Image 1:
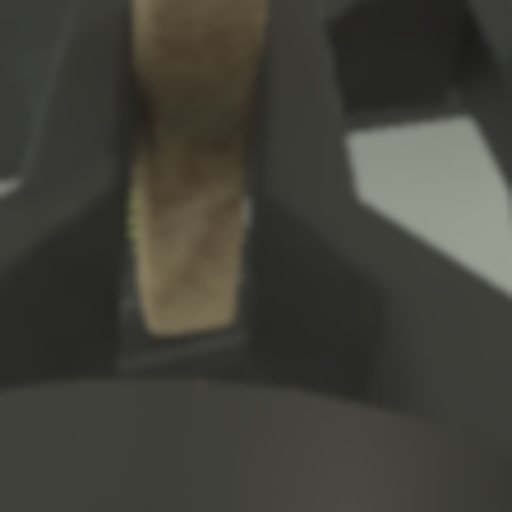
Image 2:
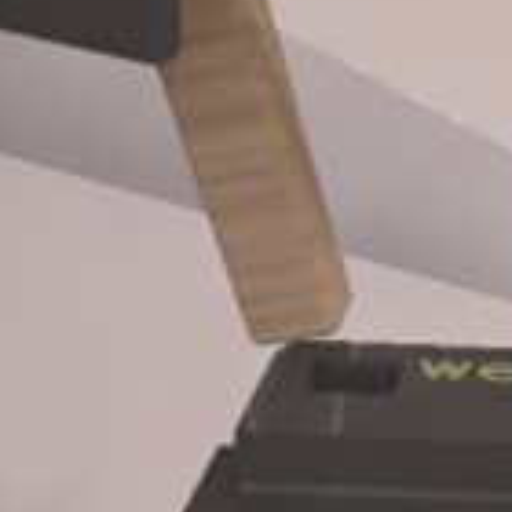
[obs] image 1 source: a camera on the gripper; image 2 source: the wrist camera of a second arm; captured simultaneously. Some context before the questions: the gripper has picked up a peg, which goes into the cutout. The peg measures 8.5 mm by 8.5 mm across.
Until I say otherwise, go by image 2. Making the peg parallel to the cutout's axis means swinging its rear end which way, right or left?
right

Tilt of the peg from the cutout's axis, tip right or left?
right

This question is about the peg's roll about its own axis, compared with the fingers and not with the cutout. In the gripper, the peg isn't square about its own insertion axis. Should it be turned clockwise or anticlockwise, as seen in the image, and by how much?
clockwise, 12.4°

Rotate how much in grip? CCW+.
-12.4°

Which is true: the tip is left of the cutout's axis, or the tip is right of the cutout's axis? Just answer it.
left

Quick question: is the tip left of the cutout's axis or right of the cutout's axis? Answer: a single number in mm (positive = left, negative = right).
4.1

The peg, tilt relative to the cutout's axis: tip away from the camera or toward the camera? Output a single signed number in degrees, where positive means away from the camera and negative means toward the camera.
0.9

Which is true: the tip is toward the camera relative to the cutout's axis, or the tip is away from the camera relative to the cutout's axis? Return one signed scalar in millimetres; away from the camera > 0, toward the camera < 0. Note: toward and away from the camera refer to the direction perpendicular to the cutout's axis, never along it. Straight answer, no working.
1.7

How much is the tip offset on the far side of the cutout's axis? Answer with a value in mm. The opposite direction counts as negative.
1.7

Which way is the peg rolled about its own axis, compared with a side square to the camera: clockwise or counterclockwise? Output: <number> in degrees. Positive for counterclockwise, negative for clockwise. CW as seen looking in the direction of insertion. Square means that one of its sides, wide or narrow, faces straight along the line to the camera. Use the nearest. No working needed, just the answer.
-19.2
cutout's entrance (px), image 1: x=188, y=285
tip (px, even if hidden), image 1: x=185, y=293
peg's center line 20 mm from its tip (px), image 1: x=189, y=195
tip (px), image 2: x=304, y=324
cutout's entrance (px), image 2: x=352, y=375
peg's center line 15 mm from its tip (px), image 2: x=252, y=158
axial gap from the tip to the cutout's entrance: 4.4 mm
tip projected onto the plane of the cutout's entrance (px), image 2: x=307, y=369
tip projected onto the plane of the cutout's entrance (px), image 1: x=189, y=320

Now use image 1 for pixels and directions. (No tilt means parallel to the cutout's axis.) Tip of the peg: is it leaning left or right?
Left.

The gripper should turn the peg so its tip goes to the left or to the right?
So the tip goes to the right.
